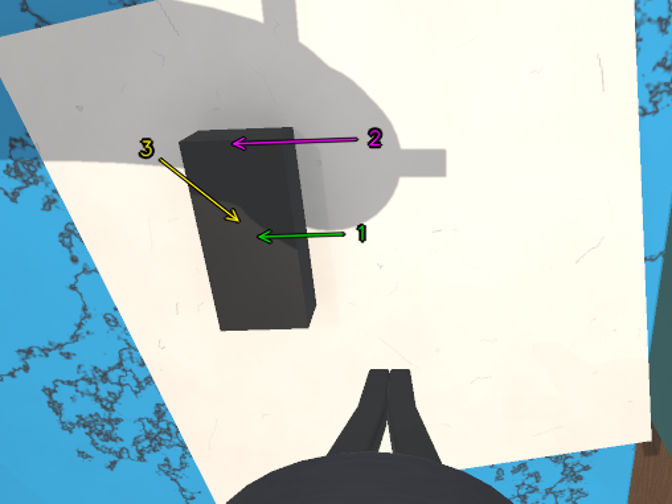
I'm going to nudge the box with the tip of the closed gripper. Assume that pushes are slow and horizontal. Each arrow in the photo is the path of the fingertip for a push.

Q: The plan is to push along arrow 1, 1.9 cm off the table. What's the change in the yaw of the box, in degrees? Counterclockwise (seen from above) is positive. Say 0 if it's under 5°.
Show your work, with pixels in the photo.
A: The push goes from (343, 234) to (259, 236).
In the photo, it goes mostly left.
The center of mass is at (255, 232). Projected to the push's height, it's at (251, 238).
The push's line passes through the center of mass.
Pushing left, through the center of mass, slides it with almost no turn.
Answer: 0
